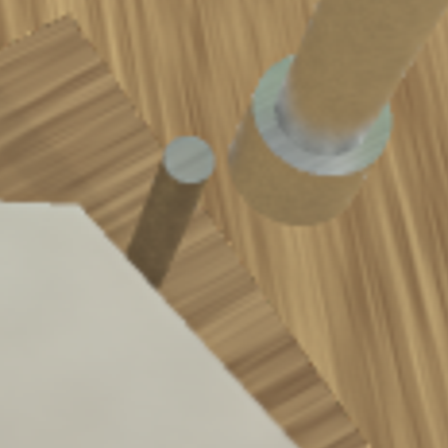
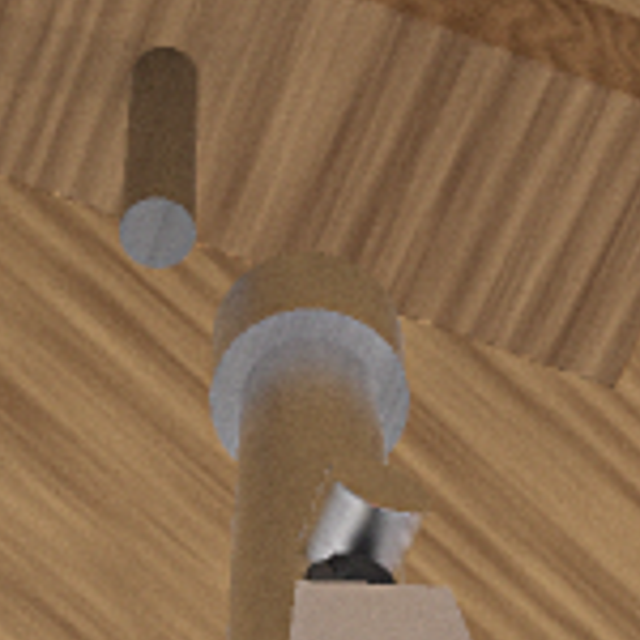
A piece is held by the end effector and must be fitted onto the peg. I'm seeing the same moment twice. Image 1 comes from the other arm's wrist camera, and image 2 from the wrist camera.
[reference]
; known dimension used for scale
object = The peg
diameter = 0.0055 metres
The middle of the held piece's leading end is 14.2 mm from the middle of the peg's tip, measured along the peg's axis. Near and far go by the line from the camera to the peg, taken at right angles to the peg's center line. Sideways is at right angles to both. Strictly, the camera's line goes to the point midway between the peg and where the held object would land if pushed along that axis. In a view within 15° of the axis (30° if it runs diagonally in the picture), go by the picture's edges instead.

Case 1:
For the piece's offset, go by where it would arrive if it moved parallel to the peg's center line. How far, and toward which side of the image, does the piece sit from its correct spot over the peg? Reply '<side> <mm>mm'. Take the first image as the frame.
right 9.9mm

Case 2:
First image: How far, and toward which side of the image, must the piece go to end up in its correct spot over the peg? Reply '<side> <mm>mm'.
left 9.9mm

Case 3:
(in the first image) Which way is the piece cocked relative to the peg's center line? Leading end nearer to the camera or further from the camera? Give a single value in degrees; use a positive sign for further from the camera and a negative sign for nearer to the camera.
-3

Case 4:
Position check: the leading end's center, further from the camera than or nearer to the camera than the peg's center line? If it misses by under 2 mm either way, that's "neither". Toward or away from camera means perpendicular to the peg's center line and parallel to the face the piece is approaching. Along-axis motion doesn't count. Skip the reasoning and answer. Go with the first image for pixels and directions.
Nearer

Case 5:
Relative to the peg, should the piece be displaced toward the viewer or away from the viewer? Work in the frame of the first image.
Away from the viewer
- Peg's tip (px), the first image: (189, 159)
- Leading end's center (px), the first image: (293, 167)
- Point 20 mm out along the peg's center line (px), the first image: (228, 65)
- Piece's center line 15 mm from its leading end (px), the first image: (336, 86)
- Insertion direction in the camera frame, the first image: [-0.05, 0.33, 0.94]
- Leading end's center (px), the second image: (307, 338)
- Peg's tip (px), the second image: (157, 233)
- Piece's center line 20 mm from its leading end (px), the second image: (312, 464)
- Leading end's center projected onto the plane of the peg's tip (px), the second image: (301, 253)
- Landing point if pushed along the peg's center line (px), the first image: (260, 228)

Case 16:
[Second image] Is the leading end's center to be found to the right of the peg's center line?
Yes

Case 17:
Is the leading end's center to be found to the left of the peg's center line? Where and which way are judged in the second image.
No
